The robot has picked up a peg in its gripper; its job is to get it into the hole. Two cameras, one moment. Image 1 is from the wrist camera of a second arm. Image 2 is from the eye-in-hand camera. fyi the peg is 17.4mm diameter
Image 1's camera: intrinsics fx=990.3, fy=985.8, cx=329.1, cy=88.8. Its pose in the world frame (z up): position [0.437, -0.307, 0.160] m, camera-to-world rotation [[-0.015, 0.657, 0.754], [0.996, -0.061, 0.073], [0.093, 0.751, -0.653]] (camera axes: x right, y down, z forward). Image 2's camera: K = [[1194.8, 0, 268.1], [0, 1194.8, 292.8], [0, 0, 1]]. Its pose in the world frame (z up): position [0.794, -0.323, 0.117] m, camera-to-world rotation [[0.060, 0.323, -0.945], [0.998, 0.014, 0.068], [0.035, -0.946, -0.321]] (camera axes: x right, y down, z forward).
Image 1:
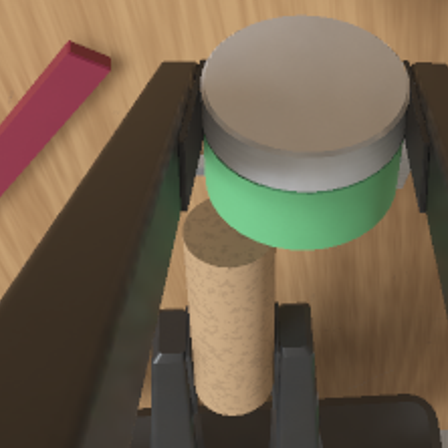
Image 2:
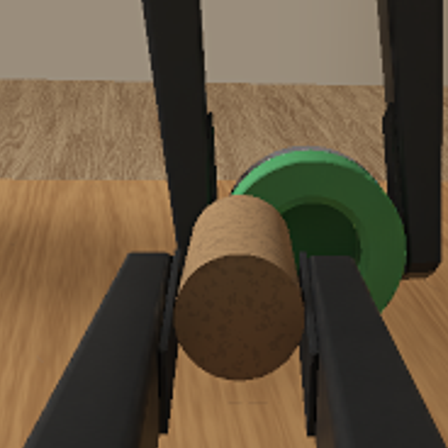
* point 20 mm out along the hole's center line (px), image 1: (298, 243)
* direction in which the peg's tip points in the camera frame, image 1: [0.05, -0.73, -0.68]
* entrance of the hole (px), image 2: (312, 253)
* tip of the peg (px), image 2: (240, 243)
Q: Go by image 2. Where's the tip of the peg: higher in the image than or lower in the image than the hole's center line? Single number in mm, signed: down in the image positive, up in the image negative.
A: -4
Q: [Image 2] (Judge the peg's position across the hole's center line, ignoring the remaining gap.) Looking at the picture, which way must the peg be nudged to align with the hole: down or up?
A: Down
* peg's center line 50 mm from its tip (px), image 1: (234, 372)
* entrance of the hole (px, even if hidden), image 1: (301, 175)
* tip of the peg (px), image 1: (229, 229)
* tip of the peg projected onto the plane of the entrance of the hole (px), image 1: (228, 192)
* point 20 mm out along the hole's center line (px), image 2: (319, 276)
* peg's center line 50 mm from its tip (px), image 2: (239, 313)
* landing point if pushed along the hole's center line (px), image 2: (240, 233)
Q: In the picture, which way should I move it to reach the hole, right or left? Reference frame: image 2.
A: right
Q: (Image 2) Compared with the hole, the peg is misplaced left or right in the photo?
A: Left
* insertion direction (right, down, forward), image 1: [0.05, -0.73, -0.68]
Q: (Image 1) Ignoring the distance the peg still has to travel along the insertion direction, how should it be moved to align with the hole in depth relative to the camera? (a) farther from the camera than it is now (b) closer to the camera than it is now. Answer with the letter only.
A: a
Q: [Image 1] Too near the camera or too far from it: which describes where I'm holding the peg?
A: Too near the camera.
